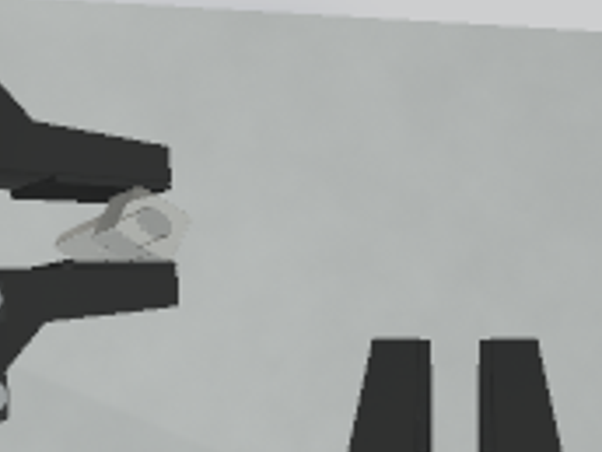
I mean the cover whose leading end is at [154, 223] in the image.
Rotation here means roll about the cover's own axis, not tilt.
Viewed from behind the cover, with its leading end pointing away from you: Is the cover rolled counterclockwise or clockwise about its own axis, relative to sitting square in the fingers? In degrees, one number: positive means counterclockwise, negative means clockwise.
+30
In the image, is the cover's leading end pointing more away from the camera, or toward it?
Toward
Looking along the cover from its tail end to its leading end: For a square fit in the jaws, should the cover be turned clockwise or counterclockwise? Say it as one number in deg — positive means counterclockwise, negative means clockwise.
-30
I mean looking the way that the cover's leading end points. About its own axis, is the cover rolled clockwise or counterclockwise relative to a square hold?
Counterclockwise
